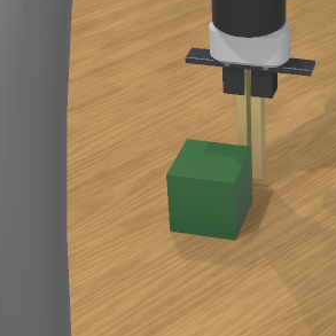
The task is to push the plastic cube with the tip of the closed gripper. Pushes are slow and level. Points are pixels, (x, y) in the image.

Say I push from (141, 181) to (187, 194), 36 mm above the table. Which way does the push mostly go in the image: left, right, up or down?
right

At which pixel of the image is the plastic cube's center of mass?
(210, 188)

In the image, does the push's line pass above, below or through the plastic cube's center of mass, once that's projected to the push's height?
Below it

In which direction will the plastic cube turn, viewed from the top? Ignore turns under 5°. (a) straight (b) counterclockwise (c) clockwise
b
